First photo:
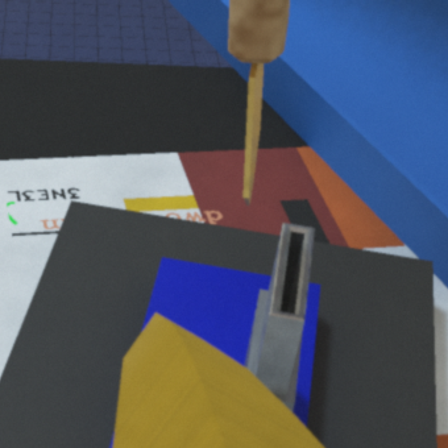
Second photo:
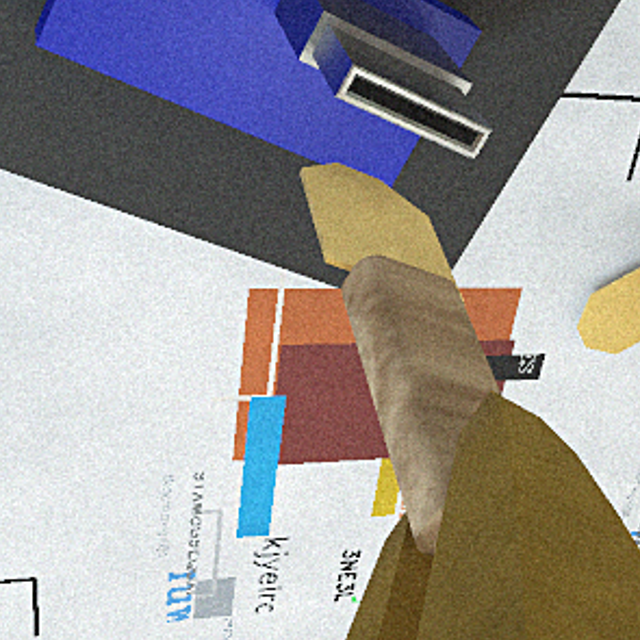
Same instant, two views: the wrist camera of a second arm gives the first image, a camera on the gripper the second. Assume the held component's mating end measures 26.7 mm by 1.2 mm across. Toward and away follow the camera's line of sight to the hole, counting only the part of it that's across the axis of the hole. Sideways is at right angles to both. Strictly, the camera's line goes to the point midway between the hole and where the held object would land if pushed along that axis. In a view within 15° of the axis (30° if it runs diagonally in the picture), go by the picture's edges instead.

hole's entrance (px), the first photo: [293, 268]
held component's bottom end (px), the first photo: [250, 193]
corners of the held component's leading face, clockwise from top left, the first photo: [250, 182], [253, 182], [249, 205], [246, 205]
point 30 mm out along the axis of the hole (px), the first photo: [321, 148]
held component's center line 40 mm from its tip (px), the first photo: [259, 18]
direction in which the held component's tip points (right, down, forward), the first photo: [0.06, 0.74, 0.67]
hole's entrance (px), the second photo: [416, 114]
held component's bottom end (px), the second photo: [357, 172]
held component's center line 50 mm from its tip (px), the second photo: [418, 343]
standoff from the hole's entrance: 10.4 mm
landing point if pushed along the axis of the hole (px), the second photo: [345, 148]
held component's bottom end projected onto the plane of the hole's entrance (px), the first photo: [243, 232]
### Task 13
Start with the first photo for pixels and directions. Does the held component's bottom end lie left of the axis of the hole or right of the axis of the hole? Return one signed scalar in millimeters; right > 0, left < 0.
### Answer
-12.2
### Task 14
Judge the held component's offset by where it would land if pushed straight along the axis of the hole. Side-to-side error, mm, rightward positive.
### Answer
-12.2 mm
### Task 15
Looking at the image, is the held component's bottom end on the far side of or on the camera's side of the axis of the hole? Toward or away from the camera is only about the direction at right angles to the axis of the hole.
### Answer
far side
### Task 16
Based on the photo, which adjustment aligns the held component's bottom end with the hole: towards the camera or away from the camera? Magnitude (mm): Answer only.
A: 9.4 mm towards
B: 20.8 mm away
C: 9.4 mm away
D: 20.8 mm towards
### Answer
A
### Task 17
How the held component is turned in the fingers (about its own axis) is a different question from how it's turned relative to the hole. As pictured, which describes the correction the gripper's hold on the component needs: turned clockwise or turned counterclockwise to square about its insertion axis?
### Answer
It needs to be turned clockwise.
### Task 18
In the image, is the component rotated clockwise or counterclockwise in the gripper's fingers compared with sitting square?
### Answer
counterclockwise
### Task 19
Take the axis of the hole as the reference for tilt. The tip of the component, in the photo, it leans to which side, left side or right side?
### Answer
right
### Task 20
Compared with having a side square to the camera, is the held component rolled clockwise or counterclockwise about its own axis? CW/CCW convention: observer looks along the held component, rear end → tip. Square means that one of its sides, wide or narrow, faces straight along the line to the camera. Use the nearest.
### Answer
clockwise
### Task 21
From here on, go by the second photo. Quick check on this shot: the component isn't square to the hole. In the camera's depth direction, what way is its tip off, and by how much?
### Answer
Toward the camera, 4°
